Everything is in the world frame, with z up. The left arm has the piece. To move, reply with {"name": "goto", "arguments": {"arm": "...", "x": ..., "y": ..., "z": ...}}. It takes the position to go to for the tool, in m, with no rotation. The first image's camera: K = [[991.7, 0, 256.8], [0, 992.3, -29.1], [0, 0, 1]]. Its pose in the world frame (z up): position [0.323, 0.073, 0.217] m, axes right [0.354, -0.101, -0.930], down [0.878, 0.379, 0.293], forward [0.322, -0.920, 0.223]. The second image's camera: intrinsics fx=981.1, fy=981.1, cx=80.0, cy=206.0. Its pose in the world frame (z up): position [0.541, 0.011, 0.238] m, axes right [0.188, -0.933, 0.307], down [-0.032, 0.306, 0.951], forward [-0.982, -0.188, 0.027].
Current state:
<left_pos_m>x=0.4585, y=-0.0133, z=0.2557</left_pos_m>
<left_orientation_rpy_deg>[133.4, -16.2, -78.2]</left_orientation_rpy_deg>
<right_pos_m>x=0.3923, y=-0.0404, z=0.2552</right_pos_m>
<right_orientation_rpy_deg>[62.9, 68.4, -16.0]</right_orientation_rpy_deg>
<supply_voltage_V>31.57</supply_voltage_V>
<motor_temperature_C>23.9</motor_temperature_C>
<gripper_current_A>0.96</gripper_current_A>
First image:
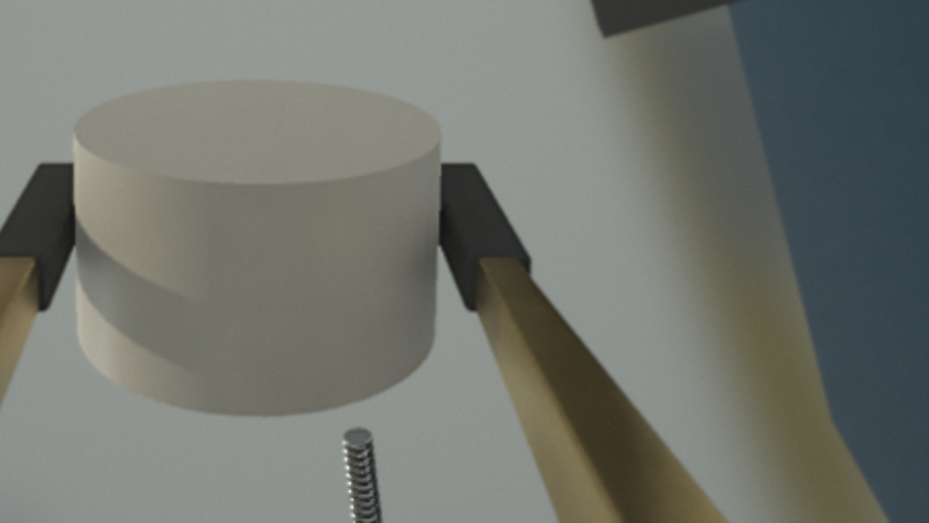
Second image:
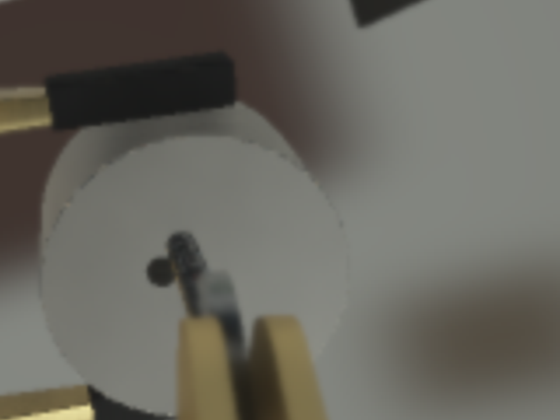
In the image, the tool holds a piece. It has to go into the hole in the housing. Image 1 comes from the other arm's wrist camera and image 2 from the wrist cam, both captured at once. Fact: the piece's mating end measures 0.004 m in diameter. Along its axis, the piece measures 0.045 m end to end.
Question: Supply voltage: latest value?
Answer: 31.57 V
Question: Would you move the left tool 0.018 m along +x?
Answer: {"name": "goto", "arguments": {"arm": "left", "x": 0.4765, "y": -0.0133, "z": 0.2557}}
